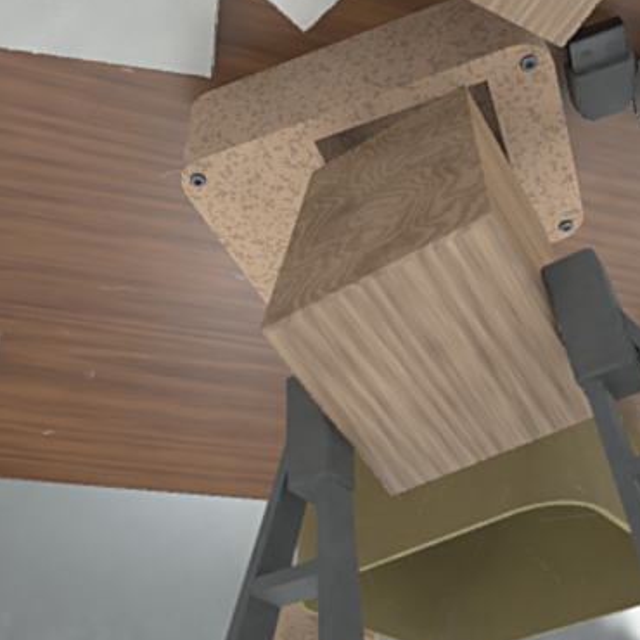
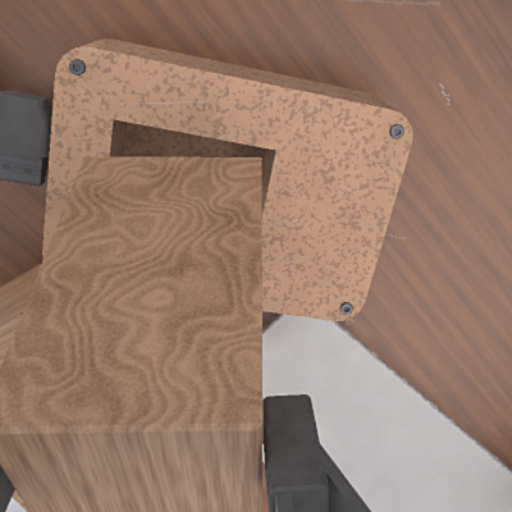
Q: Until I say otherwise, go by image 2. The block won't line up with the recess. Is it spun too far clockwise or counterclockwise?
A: It's spun 12° too far counterclockwise.
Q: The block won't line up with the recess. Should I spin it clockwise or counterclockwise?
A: Spin it 12° clockwise.
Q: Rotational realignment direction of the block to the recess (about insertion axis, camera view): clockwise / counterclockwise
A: clockwise
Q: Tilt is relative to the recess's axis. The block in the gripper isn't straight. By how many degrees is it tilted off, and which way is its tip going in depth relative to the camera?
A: 20°, tip toward the camera
